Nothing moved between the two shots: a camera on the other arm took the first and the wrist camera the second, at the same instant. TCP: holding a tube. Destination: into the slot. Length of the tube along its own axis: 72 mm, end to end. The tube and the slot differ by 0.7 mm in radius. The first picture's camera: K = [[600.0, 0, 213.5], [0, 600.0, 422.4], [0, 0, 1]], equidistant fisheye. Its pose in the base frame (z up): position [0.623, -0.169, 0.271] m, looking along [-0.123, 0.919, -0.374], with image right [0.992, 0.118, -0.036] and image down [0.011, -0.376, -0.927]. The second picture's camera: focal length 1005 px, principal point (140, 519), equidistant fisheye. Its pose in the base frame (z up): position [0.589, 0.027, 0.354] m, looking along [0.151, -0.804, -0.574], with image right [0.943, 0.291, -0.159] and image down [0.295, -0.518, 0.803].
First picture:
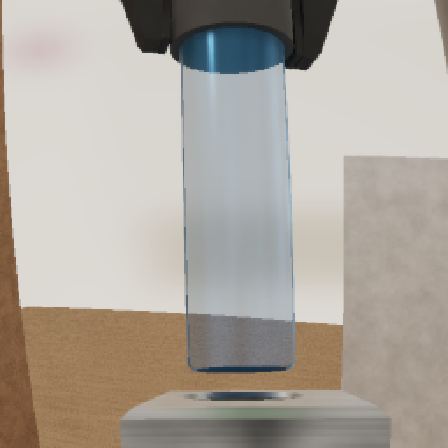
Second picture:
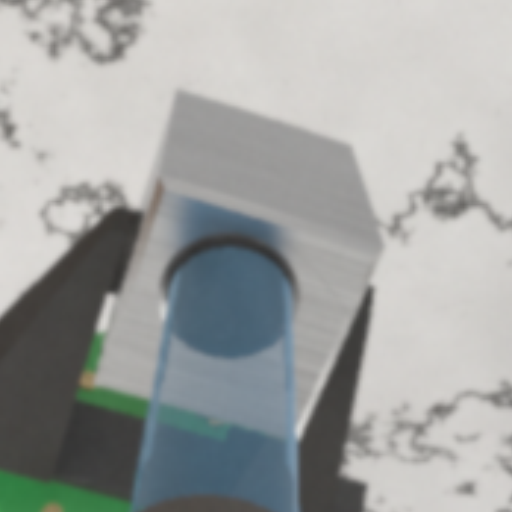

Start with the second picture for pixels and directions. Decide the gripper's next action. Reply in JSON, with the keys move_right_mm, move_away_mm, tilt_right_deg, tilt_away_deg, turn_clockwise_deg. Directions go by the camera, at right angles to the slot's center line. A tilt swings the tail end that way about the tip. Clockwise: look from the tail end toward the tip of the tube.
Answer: {"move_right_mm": -0.2, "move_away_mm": 1.8, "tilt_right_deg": 1, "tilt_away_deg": -2, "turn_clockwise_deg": 0}
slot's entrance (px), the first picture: (243, 395)
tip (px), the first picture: (241, 369)
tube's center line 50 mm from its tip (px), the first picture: (233, 89)
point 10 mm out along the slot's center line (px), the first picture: (242, 336)
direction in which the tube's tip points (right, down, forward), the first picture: [0.03, 0.99, 0.16]
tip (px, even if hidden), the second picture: (230, 299)
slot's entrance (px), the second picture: (228, 297)
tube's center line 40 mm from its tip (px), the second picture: (218, 466)
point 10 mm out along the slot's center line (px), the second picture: (228, 328)
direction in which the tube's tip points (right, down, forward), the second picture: [0.11, -0.66, 0.74]
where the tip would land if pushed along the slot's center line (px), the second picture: (230, 287)
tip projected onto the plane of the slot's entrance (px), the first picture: (241, 394)
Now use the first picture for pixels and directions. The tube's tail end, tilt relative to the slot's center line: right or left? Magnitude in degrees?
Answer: left, 1°
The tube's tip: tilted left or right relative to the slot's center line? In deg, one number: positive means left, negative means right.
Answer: -1
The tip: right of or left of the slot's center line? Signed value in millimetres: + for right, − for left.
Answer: -0.3
